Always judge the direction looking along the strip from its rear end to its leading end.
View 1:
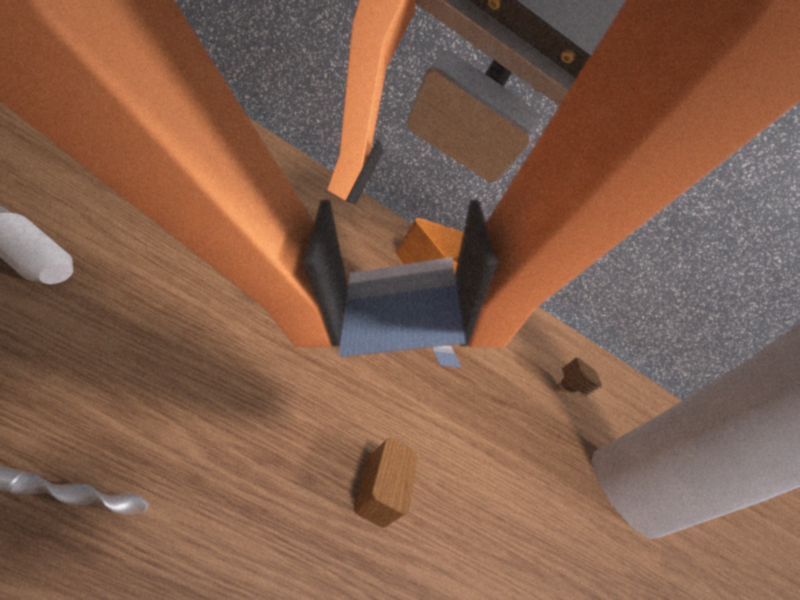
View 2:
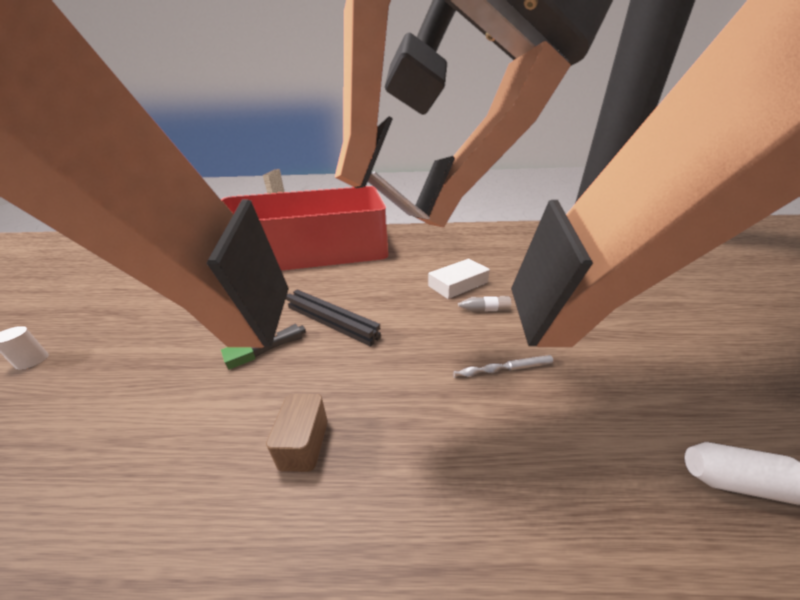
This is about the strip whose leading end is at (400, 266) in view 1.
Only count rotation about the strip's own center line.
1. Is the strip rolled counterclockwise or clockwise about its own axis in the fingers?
Counterclockwise
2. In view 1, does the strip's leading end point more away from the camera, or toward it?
Away
